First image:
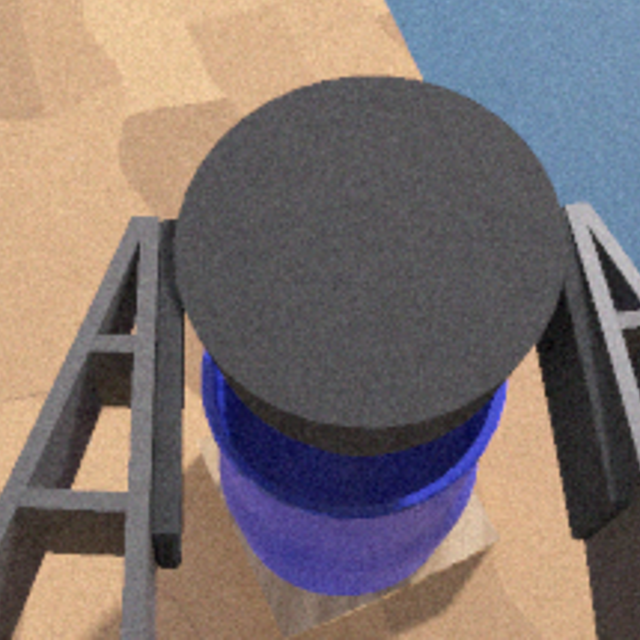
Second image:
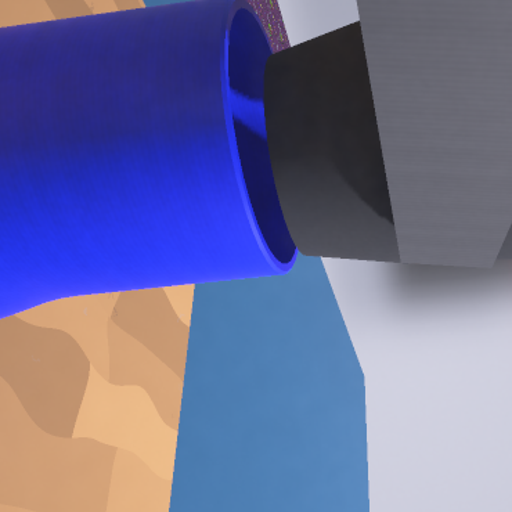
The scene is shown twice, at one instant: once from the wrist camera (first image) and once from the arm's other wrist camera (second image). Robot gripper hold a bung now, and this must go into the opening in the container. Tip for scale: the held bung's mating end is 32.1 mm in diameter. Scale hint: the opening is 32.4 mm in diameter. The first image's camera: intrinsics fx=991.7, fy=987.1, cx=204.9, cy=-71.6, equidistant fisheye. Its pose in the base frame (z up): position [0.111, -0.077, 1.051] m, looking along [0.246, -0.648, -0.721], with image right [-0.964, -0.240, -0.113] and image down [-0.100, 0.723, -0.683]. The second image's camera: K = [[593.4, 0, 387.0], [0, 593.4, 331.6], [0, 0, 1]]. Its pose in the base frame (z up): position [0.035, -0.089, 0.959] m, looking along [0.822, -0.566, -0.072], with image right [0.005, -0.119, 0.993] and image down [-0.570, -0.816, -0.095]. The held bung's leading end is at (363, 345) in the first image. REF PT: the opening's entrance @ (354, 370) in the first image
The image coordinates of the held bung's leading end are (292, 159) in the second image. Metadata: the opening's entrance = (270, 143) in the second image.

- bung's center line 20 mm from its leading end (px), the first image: (368, 280)
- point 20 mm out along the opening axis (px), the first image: (358, 309)
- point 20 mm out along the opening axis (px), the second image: (418, 125)
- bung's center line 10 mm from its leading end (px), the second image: (365, 149)
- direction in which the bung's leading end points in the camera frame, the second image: [-0.99, 0.11, 0.08]
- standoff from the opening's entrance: 2.7 mm
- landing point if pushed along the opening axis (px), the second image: (273, 161)
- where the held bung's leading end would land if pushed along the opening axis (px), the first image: (363, 352)
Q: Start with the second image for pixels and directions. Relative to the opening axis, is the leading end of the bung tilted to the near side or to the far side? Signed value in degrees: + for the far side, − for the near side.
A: 0
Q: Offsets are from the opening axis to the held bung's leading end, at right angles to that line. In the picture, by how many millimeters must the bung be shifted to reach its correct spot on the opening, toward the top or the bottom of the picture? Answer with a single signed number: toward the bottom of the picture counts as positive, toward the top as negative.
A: -2.4 mm
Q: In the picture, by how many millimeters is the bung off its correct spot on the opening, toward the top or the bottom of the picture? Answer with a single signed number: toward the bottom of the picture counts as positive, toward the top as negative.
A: +2.4 mm
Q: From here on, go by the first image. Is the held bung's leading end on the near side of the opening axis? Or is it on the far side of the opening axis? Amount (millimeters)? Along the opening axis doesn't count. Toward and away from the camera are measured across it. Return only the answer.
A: 2.2 mm to the far side
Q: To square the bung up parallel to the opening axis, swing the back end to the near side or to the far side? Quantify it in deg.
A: 1° to the far side
